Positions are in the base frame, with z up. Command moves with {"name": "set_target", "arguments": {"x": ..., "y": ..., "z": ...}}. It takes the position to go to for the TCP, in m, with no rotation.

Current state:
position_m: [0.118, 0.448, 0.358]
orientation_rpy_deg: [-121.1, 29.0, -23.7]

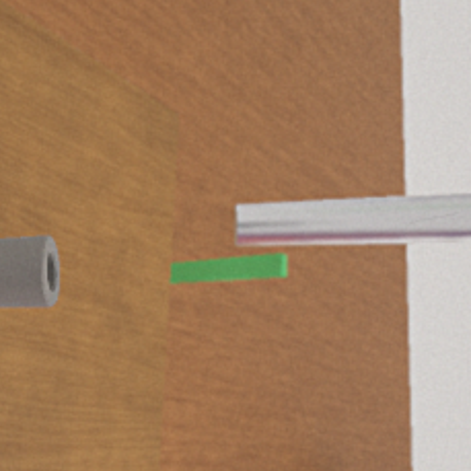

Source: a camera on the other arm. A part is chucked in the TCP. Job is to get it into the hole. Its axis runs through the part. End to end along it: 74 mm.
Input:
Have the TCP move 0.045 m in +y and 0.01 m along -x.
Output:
{"name": "set_target", "arguments": {"x": 0.108, "y": 0.493, "z": 0.358}}
